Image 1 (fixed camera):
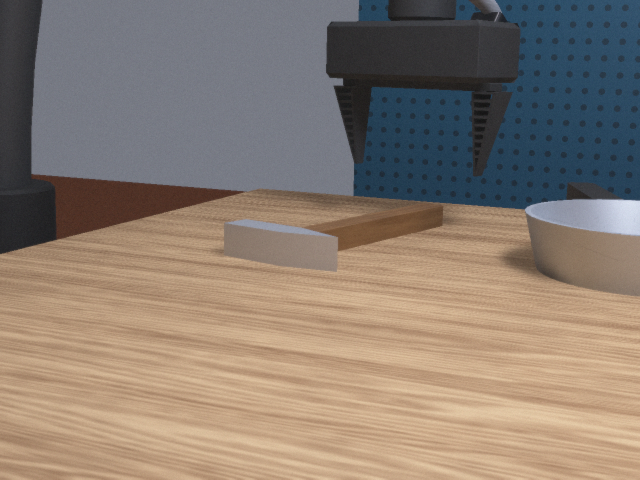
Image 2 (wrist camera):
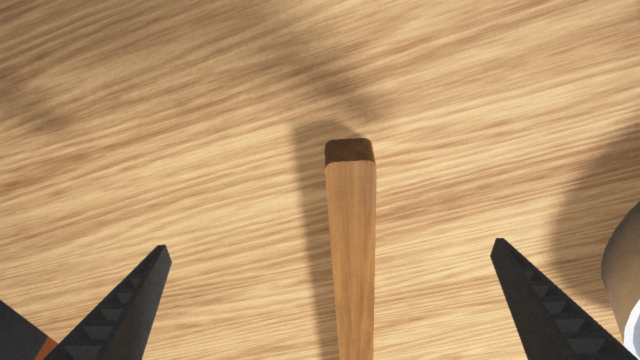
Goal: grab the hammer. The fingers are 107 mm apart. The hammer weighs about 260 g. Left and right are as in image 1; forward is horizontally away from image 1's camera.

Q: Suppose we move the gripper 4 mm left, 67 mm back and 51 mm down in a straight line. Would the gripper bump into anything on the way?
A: Yes.
